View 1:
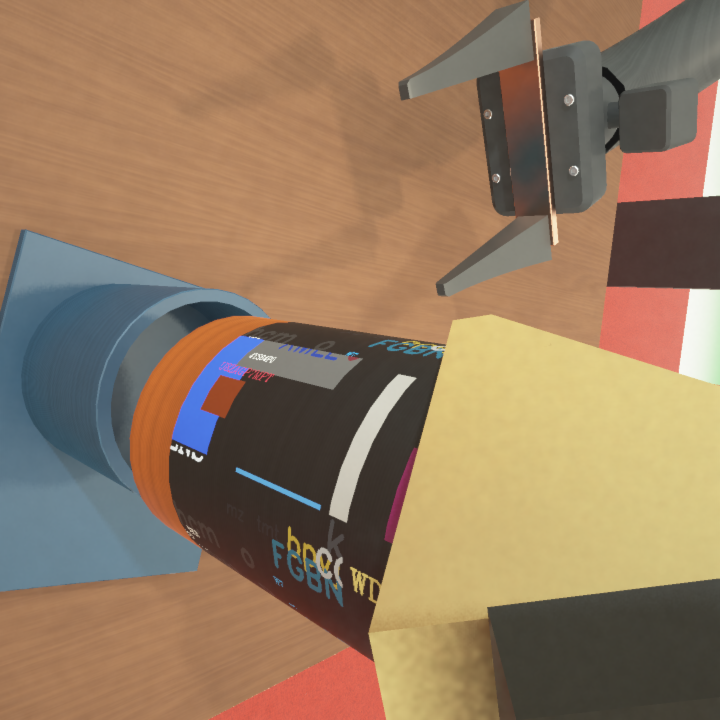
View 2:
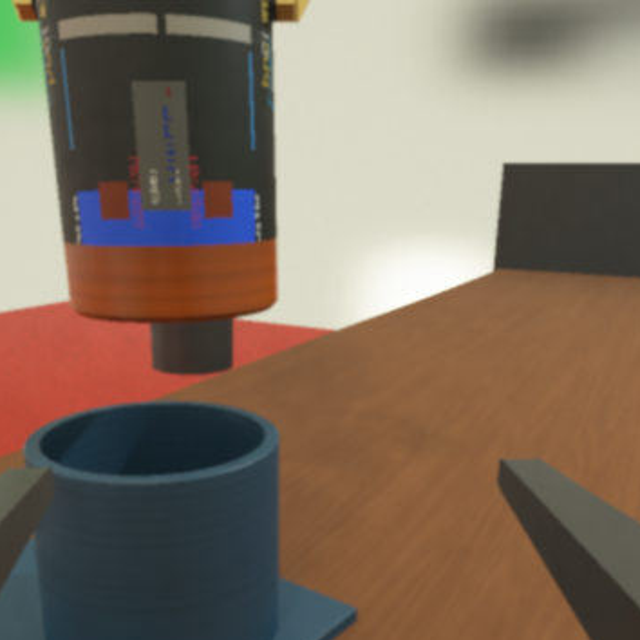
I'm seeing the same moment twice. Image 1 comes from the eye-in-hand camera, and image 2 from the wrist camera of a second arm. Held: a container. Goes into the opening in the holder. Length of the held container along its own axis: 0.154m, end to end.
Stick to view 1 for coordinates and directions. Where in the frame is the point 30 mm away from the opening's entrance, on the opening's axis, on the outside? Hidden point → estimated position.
(260, 414)
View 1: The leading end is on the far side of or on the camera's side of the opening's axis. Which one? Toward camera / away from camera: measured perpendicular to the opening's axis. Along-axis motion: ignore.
Camera's side
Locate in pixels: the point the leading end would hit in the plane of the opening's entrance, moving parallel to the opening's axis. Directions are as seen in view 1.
(169, 404)
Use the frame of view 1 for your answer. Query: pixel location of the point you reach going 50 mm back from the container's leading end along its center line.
(359, 471)
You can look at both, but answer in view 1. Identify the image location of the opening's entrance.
(209, 399)
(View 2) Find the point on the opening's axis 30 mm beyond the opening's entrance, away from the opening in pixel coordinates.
(150, 342)
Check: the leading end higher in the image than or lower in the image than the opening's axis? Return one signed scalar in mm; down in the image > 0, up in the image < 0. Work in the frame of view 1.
6
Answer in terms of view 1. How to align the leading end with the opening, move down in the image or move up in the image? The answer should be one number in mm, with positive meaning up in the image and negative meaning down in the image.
6
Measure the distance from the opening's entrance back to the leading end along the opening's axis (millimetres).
39 mm
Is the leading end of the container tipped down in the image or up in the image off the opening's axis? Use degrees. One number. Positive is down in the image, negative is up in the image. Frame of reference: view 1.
-1
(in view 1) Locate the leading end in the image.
(235, 426)
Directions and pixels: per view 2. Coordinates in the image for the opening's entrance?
(155, 434)
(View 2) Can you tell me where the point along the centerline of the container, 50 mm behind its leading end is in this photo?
(166, 139)
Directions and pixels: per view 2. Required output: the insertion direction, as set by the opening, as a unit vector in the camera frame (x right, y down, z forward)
[-0.02, 0.95, 0.32]
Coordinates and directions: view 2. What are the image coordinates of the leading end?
(177, 307)
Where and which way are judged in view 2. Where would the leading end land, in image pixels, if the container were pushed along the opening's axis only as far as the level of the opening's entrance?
(181, 421)
